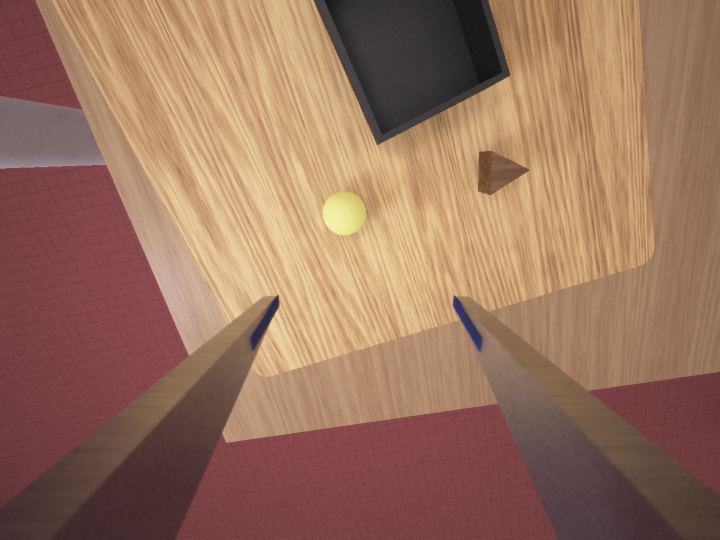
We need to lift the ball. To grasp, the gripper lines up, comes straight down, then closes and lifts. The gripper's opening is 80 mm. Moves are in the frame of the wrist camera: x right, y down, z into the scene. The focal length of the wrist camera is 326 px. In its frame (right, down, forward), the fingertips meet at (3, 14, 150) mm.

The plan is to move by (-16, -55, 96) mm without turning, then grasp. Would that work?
No

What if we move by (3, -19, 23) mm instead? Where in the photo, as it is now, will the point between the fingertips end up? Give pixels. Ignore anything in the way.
(370, 261)

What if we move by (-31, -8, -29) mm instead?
(284, 285)
